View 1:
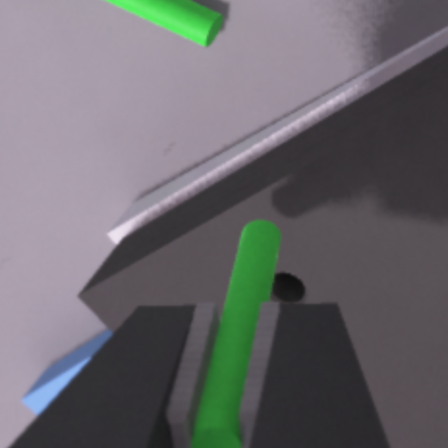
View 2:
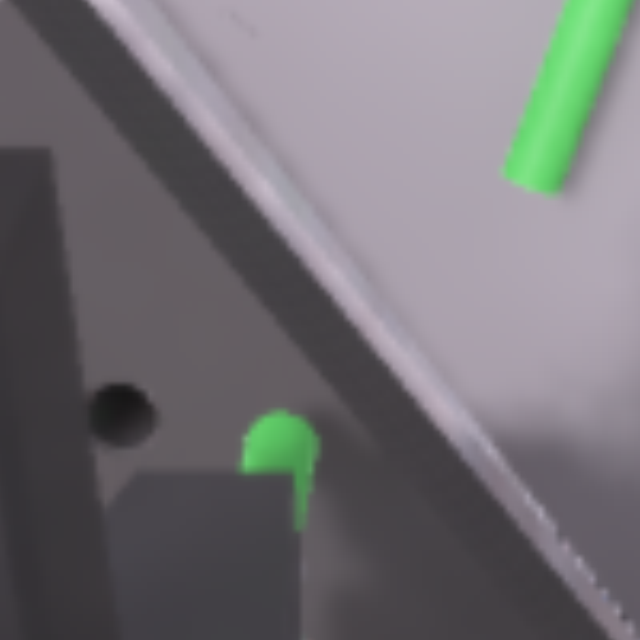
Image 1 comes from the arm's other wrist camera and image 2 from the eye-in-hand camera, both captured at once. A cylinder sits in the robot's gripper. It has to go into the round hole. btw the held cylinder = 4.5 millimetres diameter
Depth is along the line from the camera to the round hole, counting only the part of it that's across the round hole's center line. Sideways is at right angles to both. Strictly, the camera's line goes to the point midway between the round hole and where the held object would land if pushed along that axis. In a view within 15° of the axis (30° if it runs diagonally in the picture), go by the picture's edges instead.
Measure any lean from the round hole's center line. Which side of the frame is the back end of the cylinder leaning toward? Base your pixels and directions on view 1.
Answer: Right
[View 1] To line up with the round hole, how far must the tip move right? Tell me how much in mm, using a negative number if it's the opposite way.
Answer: 6
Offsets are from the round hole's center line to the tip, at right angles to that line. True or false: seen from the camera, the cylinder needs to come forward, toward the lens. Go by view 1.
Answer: False
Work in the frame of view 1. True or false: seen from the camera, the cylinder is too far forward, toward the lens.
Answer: True
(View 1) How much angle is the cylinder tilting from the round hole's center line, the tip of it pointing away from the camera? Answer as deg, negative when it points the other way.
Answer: 6
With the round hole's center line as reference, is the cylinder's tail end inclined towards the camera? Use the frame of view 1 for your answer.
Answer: yes
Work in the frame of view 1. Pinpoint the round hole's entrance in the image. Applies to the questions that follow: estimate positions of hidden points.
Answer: [286, 289]
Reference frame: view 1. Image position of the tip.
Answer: [261, 235]
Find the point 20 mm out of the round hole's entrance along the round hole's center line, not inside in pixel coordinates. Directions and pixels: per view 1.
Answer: [226, 403]
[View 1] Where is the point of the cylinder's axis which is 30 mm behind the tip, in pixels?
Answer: [219, 427]
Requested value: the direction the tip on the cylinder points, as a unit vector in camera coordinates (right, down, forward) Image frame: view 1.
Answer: [-0.01, -0.49, 0.87]
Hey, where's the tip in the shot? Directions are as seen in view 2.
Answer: [282, 441]
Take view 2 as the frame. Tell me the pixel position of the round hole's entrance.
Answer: [120, 419]
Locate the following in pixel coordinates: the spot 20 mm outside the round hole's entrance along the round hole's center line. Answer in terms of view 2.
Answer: [47, 554]
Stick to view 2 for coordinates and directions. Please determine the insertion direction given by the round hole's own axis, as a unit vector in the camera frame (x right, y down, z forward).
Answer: [-0.01, -0.28, 0.96]
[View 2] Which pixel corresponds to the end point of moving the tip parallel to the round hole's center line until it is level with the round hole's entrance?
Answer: [292, 413]
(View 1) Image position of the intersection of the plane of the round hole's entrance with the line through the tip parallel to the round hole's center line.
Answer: [275, 212]
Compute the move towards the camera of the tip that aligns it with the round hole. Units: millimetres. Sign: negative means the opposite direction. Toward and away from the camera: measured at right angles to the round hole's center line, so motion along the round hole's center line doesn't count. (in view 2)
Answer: -5
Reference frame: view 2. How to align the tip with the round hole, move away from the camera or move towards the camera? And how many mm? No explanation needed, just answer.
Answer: away, 5 mm
